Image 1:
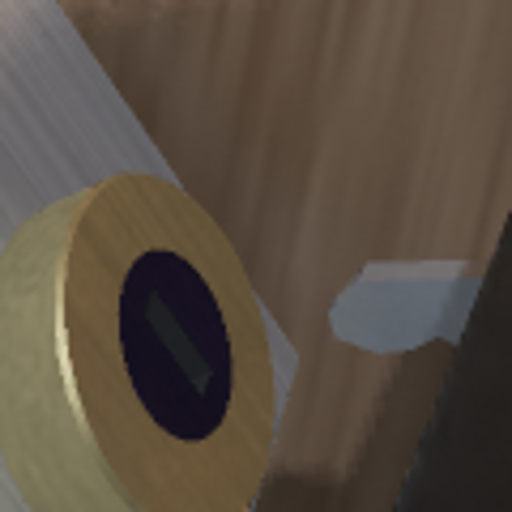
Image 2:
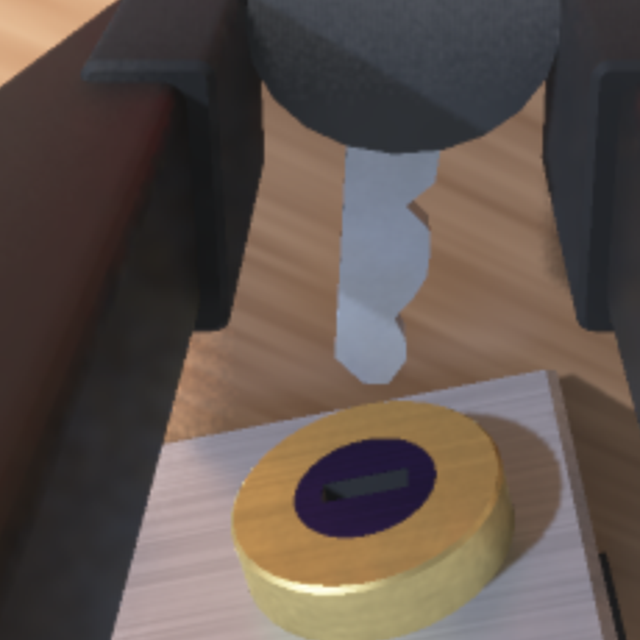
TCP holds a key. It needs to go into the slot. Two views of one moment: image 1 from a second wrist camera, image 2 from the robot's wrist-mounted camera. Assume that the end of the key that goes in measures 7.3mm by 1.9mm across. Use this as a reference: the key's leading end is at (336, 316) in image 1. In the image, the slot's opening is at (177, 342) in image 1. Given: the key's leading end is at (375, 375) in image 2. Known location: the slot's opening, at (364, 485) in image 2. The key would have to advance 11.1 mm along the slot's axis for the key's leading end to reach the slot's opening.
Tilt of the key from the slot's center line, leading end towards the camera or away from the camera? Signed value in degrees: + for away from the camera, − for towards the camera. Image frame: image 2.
+15

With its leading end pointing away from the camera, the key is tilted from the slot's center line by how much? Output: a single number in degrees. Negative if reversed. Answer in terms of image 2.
+15

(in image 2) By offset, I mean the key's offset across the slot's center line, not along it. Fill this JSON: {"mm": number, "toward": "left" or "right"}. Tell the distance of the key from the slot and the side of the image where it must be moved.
{"mm": 3.5, "toward": "left"}

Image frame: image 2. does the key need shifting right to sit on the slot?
no

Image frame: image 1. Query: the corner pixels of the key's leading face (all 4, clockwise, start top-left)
(337, 294), (345, 319), (335, 338), (327, 312)

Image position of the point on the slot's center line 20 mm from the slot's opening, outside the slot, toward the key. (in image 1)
(419, 231)

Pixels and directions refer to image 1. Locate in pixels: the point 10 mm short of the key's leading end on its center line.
(466, 313)

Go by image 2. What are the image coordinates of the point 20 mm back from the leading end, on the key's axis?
(389, 198)

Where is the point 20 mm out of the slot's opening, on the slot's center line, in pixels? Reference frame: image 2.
(312, 300)

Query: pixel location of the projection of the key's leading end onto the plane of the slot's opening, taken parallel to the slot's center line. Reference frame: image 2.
(402, 476)

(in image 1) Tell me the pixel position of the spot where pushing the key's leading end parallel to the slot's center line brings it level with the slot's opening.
(204, 376)

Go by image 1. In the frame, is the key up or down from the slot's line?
It's down from the line in the frame.

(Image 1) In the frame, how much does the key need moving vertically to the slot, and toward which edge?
2.9 mm, toward the top edge
